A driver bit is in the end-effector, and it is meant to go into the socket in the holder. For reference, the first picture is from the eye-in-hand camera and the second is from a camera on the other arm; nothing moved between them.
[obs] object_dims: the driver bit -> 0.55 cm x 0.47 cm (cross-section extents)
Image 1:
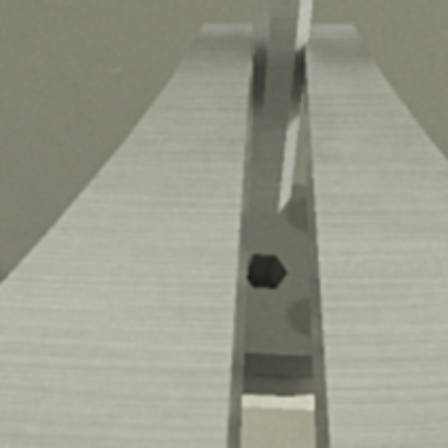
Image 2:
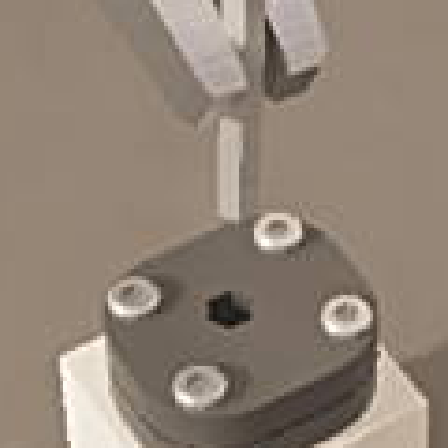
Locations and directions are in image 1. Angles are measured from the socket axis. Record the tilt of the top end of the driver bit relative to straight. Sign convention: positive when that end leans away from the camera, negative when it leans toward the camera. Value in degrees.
-2°
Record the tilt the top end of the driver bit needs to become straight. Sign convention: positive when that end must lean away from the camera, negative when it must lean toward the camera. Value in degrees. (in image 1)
2°
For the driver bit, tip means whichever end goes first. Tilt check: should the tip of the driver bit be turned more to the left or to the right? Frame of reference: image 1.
left
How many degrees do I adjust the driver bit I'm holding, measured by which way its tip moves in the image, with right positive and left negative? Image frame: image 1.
-4°
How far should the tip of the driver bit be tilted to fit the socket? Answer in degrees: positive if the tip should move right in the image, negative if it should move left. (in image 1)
-4°
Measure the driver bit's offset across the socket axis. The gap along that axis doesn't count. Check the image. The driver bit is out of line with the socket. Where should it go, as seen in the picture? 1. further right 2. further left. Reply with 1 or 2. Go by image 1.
1
